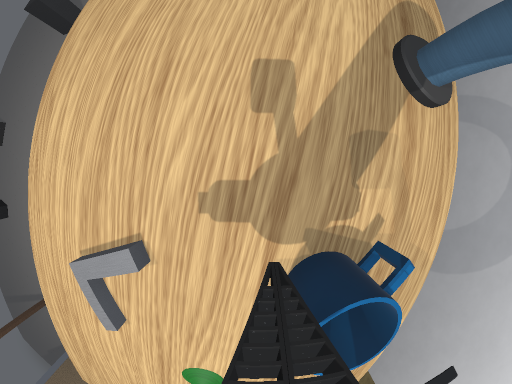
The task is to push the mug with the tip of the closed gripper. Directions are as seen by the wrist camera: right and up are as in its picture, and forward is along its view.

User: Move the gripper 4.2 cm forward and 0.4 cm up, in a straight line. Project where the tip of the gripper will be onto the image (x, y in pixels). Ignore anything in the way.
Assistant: (268, 241)

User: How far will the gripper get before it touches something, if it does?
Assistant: All the way

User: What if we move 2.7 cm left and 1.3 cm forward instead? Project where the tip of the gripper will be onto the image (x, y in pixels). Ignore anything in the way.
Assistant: (225, 260)
